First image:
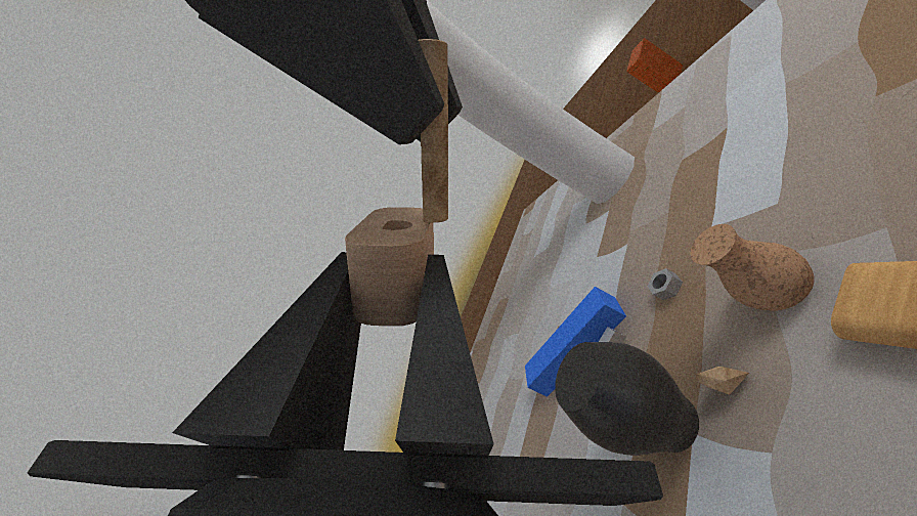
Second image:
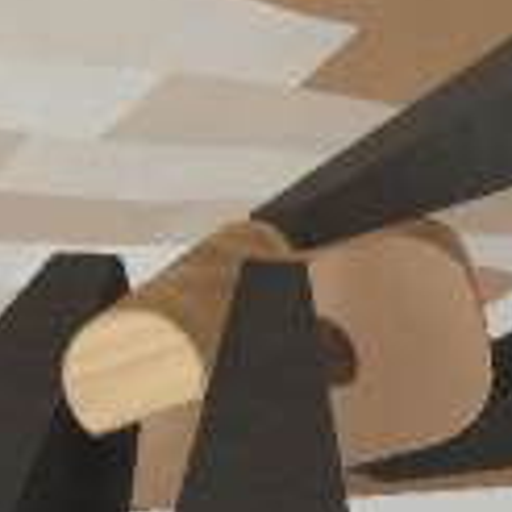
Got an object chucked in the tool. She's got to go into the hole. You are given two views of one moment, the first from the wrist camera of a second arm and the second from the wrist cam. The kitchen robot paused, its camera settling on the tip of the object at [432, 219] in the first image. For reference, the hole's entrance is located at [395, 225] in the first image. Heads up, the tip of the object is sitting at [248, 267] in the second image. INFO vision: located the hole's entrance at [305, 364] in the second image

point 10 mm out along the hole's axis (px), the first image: [393, 191]
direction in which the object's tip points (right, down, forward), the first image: [-0.01, 0.94, 0.35]
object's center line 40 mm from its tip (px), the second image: [152, 361]
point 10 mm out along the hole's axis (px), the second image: [293, 387]
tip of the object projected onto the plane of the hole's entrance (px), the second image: [250, 265]
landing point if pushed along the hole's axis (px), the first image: [432, 223]

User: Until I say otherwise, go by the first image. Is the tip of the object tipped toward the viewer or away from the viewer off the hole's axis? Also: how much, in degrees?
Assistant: toward, 1.1 degrees

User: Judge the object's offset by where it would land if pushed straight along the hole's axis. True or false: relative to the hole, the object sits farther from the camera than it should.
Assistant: True

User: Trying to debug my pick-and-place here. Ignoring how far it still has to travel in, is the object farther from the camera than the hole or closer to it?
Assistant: Farther
